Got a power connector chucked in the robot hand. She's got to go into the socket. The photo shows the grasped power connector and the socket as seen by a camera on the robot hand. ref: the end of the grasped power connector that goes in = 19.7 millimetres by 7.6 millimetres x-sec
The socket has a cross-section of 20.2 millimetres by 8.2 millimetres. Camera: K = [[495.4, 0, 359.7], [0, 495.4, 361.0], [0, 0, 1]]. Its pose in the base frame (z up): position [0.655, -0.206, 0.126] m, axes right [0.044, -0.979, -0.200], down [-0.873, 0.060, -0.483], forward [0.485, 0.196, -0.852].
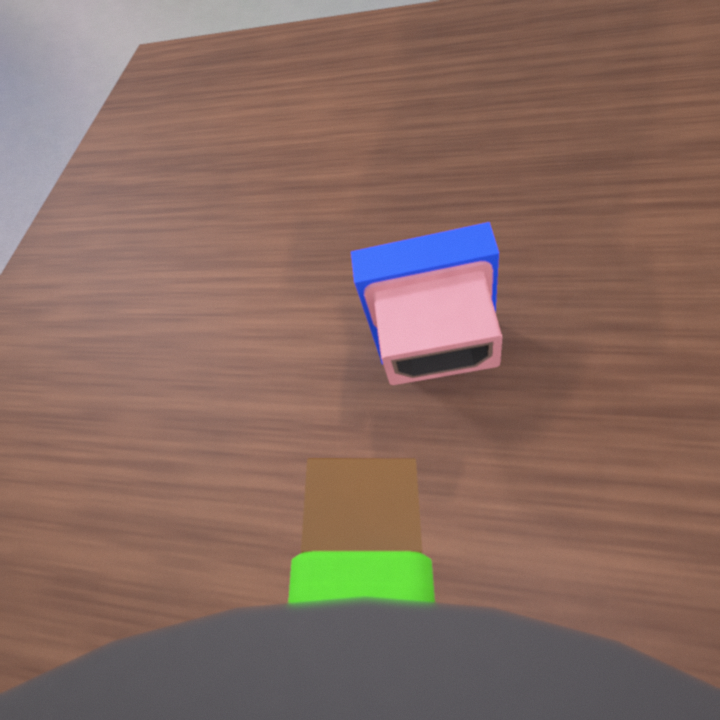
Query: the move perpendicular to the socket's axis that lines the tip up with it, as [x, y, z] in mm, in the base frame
[2.6, -18.8, -9.1]

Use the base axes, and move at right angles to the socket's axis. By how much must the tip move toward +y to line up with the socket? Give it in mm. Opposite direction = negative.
-18.8

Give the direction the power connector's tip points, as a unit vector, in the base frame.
[0.99, 0.07, -0.11]

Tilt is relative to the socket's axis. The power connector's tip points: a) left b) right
b

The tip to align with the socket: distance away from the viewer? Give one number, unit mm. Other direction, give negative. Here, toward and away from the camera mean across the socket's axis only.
7.9

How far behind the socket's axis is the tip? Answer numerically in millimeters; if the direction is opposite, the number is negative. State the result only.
-7.9

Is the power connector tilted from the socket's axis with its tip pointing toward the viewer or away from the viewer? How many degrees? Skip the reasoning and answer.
away, 6°

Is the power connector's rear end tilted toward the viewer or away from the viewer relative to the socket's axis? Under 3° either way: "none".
toward

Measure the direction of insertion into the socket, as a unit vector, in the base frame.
[0.99, 0.14, 0.00]

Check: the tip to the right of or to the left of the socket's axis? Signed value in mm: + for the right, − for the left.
-19.5

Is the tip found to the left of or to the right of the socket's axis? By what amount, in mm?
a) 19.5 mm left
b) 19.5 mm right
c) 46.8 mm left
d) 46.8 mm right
a

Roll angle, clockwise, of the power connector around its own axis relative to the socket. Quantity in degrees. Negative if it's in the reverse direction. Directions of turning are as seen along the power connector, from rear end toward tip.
12

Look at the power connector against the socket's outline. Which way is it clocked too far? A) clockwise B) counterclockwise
A
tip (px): (361, 466)
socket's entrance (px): (442, 362)
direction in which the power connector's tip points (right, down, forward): [0.00, -0.81, 0.58]
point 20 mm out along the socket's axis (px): (460, 446)
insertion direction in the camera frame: [-0.09, -0.86, 0.51]
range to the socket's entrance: 11.2 cm
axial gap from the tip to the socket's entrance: 23.9 mm
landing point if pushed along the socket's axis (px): (351, 357)
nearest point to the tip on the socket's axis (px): (463, 465)
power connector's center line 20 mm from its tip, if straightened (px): (372, 581)
